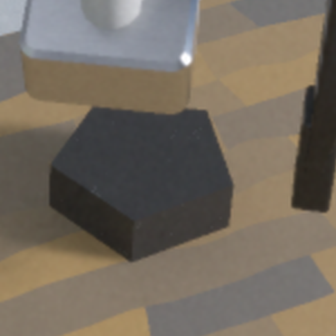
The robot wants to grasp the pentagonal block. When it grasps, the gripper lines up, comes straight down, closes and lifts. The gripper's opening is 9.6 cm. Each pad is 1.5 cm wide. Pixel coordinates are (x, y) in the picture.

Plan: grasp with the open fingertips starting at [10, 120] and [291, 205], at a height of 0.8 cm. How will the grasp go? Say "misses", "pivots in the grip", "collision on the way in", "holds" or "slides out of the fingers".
holds
